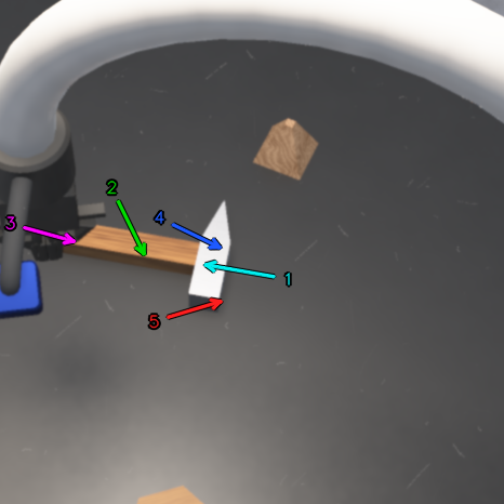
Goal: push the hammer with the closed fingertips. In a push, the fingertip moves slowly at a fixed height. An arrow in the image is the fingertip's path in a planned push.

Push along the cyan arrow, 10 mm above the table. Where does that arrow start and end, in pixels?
From (273, 276) to (206, 264)

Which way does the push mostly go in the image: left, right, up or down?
left

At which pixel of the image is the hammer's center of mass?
(203, 262)

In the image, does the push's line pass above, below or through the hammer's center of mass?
Through it

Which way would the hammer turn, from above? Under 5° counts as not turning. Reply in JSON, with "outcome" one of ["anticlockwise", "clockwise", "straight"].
{"outcome": "straight"}
